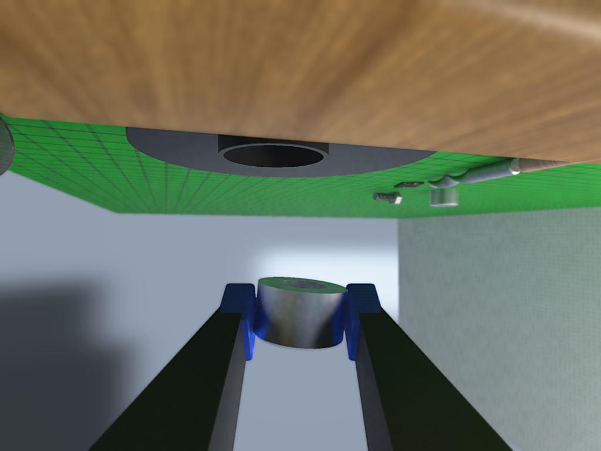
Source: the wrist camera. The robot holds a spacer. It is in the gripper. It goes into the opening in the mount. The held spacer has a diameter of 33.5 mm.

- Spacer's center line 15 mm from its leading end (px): (298, 324)
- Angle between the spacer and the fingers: 60°
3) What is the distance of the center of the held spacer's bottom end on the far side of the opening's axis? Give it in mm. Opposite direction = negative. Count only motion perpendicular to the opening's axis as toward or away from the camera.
6.2
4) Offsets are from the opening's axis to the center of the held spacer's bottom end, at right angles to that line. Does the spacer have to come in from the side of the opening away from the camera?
Yes
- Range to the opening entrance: 12.3 cm
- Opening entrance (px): (274, 157)
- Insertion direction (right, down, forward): [0.00, -1.00, 0.02]
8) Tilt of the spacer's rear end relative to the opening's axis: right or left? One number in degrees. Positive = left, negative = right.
6
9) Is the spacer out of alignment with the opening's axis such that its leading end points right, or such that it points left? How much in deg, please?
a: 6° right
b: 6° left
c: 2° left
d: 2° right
a
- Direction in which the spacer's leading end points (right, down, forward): [0.10, -0.99, 0.02]
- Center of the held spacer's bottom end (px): (303, 284)
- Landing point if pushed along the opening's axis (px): (303, 161)
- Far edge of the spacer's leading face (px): (301, 277)
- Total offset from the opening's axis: 12.3 mm
